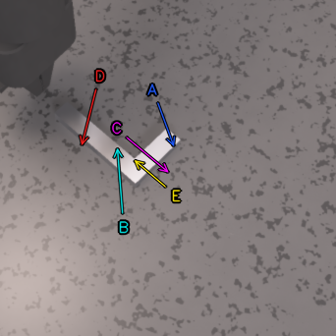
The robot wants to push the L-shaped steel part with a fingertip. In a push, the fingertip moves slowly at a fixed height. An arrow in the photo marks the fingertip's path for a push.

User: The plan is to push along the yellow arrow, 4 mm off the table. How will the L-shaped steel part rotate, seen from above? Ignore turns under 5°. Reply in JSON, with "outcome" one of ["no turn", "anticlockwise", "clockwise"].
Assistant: {"outcome": "no turn"}
